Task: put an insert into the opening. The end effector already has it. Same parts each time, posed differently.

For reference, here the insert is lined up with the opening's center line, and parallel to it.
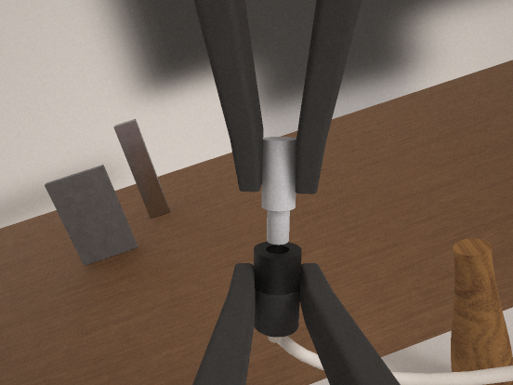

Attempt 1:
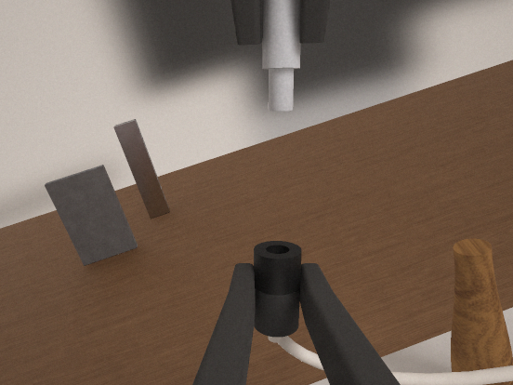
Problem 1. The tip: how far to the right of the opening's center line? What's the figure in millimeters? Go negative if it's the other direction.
0.0
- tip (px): (280, 110)
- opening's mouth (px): (277, 249)
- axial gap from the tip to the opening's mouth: 48.0 mm

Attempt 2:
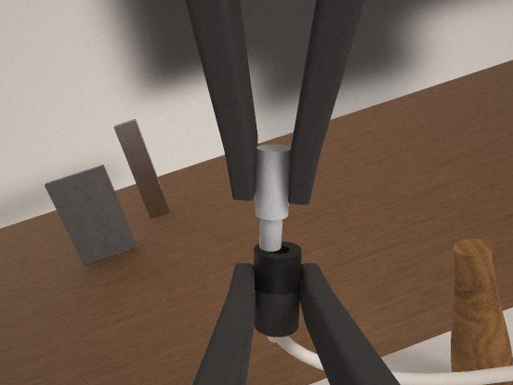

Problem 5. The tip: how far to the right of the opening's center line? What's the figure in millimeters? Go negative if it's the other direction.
-2.7
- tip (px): (270, 247)
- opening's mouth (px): (277, 249)
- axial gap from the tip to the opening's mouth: 0.4 mm
